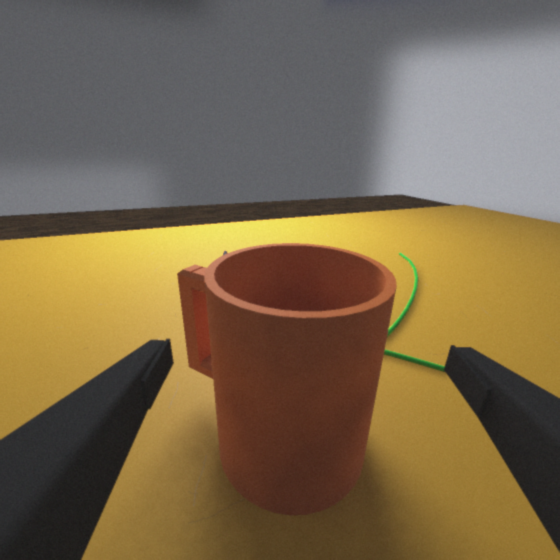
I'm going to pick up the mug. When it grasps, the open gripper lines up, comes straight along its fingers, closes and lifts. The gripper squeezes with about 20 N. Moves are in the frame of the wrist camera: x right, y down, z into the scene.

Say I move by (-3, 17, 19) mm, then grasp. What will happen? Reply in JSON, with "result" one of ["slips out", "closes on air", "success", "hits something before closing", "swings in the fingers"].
{"result": "success"}

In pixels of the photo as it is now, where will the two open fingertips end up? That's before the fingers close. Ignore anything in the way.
(180, 382) and (413, 387)

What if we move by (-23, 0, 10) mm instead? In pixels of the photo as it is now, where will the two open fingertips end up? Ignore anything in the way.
(121, 344) and (370, 350)

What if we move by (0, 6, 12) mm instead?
(183, 359) and (429, 364)

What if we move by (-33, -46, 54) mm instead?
(144, 236) and (325, 240)

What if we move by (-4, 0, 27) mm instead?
(184, 336) and (401, 341)

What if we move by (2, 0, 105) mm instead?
(229, 315) and (366, 318)

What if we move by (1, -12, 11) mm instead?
(185, 313) and (432, 318)

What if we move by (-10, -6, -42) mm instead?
(52, 367) and (509, 378)
